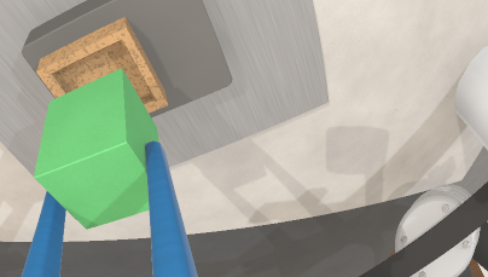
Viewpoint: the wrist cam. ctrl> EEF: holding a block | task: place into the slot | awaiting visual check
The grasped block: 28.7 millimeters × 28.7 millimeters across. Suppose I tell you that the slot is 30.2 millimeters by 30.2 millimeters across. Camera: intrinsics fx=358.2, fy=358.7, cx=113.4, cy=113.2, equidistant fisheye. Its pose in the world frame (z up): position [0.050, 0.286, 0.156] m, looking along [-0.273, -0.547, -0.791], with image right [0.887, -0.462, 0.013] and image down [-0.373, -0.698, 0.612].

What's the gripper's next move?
It's lined up and straight, so guide it straight in.

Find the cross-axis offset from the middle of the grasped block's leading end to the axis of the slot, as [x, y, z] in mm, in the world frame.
[0.0, 0.6, 0.0]

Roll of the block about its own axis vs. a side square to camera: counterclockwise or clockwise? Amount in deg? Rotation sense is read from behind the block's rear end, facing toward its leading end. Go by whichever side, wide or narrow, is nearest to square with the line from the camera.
29 degrees counterclockwise

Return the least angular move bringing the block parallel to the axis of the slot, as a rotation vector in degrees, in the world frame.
[0, 0, 0]
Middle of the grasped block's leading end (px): [104, 114]
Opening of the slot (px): [104, 88]
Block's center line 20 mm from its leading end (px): [104, 152]
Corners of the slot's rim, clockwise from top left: [51, 75], [120, 42], [154, 101], [90, 128]
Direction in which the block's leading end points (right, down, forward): [-0.01, -0.61, 0.79]
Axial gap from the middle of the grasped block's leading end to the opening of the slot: 15.6 mm
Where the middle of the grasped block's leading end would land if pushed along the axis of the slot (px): [104, 89]
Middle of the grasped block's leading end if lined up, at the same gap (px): [103, 112]
